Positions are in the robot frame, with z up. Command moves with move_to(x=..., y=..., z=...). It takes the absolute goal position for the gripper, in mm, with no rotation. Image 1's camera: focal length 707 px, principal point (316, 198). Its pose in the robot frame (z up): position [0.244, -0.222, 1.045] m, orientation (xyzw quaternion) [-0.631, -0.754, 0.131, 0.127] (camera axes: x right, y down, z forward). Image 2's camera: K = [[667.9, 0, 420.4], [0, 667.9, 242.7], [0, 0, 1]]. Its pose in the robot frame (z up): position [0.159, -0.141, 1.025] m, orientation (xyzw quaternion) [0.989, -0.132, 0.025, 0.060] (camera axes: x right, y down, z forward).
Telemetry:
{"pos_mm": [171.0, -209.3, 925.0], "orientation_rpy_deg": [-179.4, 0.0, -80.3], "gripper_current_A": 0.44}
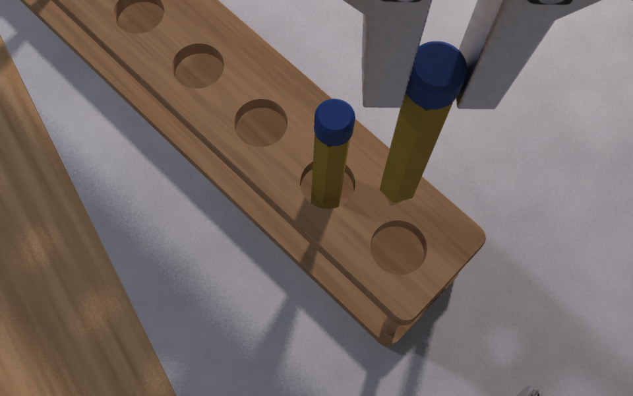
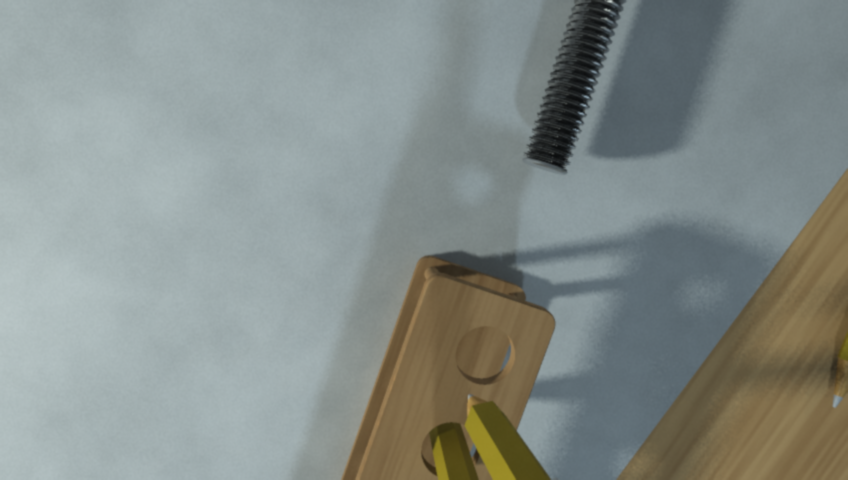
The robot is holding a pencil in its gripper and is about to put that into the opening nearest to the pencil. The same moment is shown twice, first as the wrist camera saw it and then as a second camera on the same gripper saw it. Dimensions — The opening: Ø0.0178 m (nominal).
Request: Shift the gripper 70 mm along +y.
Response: move_to(x=171.0, y=-139.3, z=925.0)
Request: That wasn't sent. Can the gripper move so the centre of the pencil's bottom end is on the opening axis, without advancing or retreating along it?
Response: move_to(x=179.1, y=-204.1, z=925.0)
